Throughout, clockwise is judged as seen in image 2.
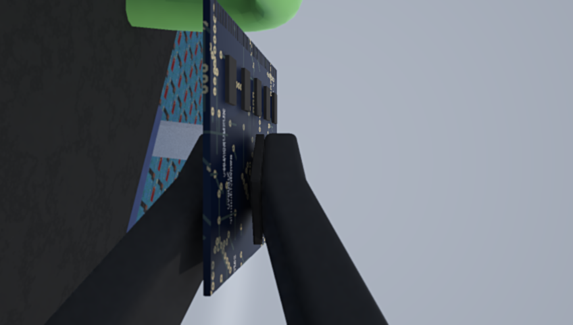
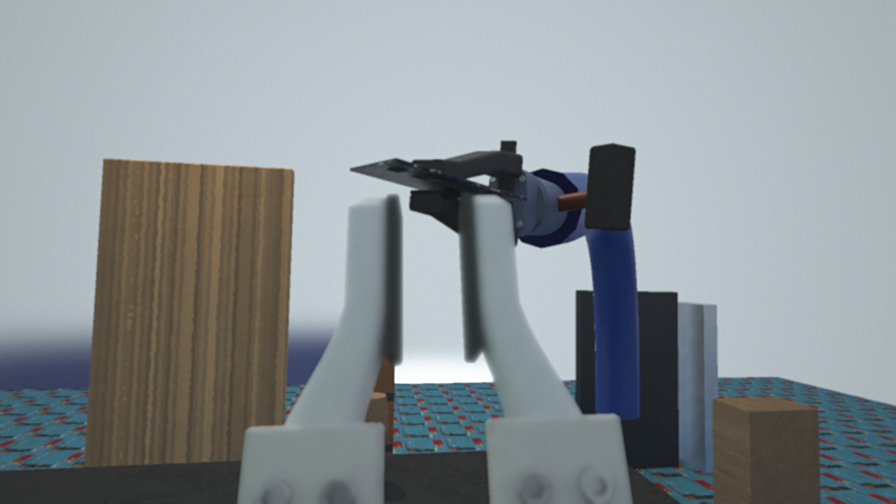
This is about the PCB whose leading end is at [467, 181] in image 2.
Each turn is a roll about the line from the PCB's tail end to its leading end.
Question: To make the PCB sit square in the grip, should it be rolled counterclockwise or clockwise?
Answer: Counterclockwise
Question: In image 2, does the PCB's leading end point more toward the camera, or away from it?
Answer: Toward
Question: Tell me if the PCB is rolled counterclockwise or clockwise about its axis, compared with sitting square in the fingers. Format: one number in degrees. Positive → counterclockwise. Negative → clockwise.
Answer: -9
